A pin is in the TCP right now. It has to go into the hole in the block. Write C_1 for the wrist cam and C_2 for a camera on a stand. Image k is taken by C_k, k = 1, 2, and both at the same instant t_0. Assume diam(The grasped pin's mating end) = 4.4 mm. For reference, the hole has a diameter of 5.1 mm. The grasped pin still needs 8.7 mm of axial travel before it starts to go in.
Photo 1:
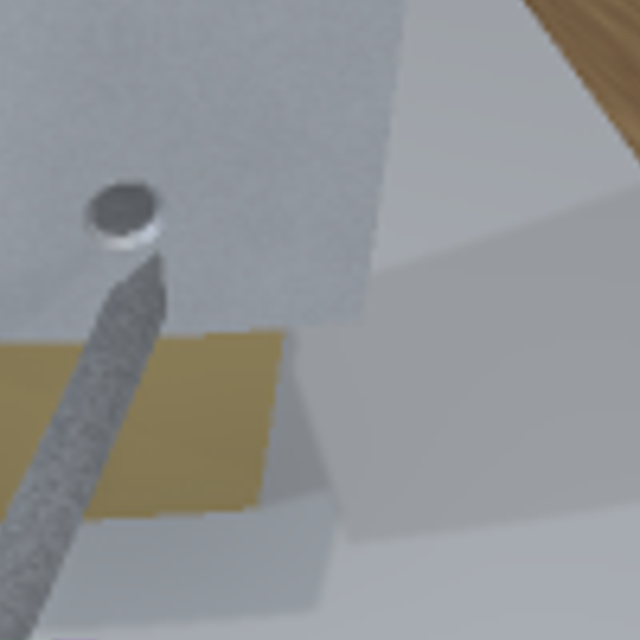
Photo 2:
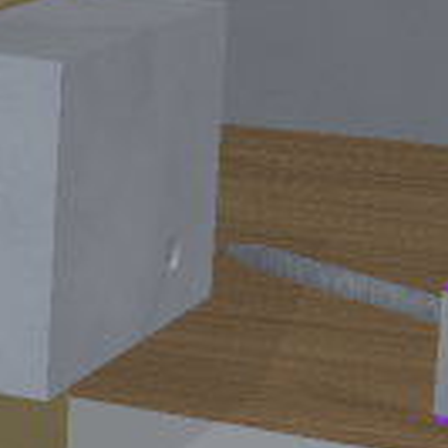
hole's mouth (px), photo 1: (125, 216)
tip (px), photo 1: (157, 256)
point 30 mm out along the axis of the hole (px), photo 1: (185, 461)
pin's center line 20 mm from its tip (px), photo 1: (87, 420)
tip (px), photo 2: (222, 247)
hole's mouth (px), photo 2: (172, 253)
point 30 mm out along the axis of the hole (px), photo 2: (337, 278)
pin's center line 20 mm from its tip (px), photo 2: (311, 273)
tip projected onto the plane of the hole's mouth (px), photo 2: (175, 239)
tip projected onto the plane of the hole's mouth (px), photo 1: (140, 193)

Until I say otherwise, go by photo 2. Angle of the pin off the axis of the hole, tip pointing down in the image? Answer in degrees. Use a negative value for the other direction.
-6

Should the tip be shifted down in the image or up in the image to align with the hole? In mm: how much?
2.3 mm down

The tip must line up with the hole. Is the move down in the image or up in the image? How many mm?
2.3 mm down

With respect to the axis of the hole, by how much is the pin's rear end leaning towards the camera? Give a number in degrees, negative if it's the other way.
+20

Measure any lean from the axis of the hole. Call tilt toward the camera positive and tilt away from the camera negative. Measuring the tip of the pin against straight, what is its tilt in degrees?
-20°
